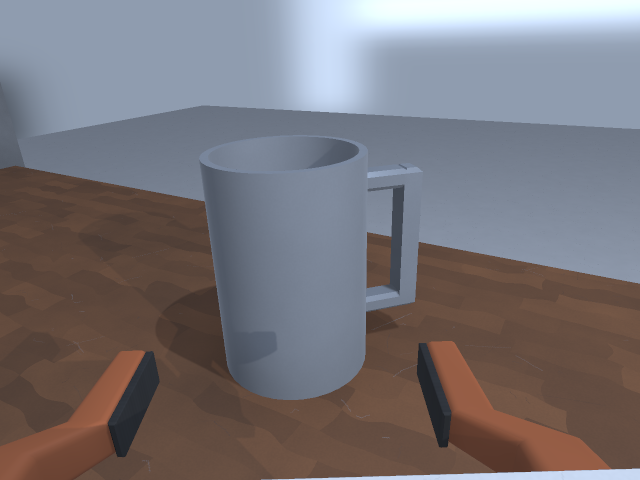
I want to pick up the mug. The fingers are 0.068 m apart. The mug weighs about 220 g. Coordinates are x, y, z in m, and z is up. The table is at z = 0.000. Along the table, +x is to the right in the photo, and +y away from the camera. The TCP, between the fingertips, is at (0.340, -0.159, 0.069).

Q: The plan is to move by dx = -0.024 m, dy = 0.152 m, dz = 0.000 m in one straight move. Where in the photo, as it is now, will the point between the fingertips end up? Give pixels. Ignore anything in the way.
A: (262, 189)

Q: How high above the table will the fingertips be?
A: 0.069 m

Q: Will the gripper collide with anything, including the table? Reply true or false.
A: true

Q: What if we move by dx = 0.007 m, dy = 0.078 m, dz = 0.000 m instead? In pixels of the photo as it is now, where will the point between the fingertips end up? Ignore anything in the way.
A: (315, 240)

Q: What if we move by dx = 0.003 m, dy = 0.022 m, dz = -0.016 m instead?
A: (304, 358)
